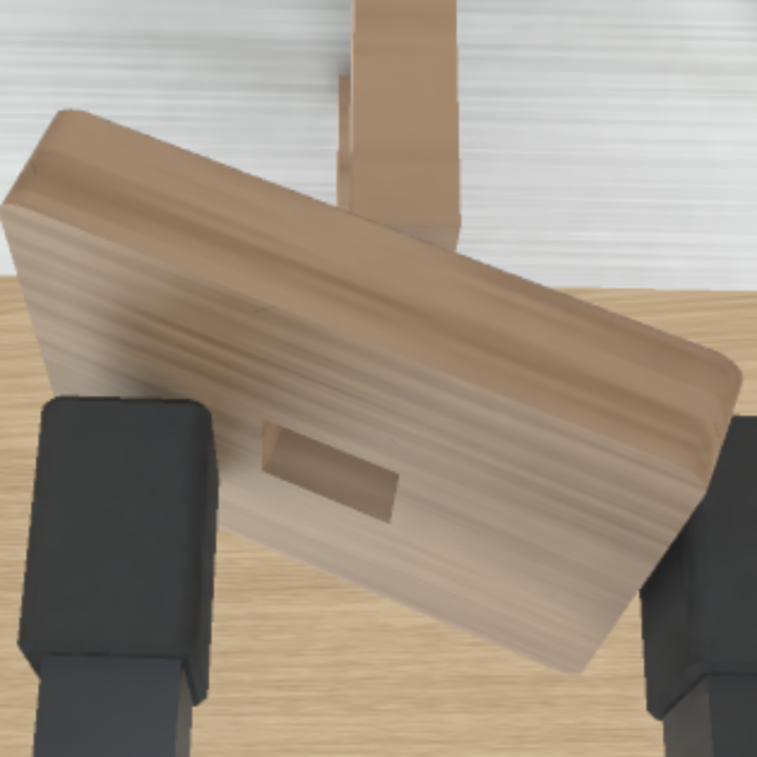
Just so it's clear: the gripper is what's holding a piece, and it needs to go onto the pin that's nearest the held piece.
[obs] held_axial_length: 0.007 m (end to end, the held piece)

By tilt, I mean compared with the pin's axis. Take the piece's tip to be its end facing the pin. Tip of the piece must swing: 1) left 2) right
1
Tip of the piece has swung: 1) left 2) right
2
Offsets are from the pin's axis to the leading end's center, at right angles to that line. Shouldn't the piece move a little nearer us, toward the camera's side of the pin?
No
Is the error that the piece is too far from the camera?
No
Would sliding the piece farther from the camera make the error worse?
No
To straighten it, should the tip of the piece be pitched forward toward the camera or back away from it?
The tip should be pitched forward toward the camera.
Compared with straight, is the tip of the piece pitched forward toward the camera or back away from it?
The tip is pitched back away from the camera.
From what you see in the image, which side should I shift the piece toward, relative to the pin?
The right
